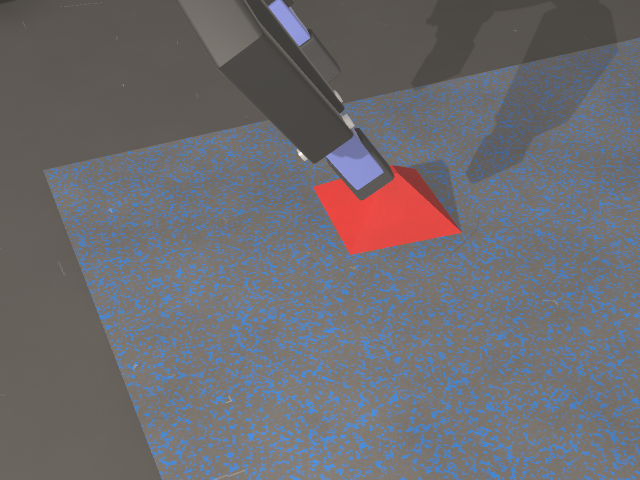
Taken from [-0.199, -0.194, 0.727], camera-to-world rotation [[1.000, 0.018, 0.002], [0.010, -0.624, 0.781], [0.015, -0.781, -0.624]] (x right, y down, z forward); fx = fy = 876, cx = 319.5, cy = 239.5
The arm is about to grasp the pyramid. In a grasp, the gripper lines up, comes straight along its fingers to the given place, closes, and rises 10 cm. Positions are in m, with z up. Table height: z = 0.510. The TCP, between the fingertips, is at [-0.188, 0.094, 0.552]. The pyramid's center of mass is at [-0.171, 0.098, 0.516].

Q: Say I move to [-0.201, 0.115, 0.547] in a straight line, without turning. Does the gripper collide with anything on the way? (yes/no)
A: no

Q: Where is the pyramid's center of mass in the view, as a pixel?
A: [385, 198]
